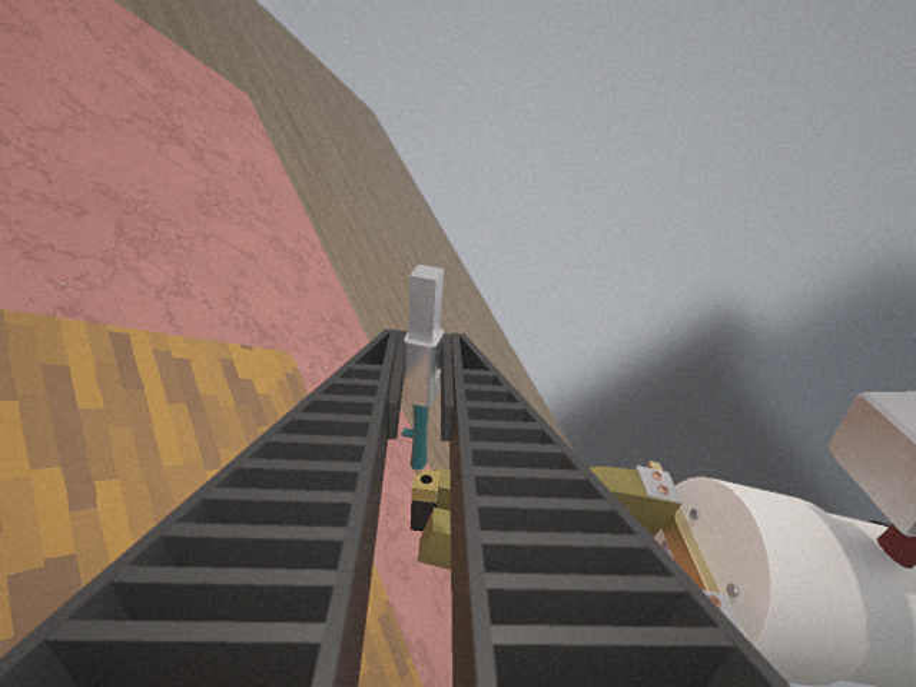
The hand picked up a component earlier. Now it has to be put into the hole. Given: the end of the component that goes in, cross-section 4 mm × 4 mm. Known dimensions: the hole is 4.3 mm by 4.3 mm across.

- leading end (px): x=418, y=472
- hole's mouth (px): x=426, y=479
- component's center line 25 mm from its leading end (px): x=420, y=418
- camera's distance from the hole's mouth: 17.8 cm
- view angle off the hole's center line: 42°
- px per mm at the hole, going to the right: 2.8
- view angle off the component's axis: 40°
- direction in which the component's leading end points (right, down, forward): [-0.08, 0.82, 0.56]
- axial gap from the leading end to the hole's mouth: 0.98 cm
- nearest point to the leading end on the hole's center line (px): x=427, y=460
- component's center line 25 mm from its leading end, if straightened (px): x=421, y=416
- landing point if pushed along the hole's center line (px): x=417, y=492
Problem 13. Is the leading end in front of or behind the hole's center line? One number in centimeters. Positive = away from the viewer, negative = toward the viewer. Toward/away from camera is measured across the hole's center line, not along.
-0.59
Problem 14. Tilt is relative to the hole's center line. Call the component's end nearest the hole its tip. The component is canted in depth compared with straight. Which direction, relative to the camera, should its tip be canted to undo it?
Toward the camera
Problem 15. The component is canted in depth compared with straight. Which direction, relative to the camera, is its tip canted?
Away from the camera
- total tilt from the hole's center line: 2°
